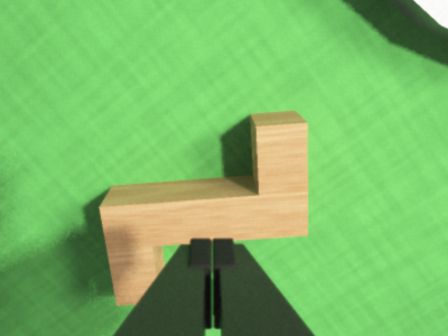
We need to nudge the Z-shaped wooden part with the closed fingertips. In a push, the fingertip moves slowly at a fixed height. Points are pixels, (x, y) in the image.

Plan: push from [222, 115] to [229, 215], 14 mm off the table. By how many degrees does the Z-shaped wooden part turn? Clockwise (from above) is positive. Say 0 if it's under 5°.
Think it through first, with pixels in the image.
In the image, it goes mostly down.
The center of mass is at [204, 209].
The push's line passes right of the center of mass.
Pushing down, right of the center of mass, turns it clockwise.
Answer: 8
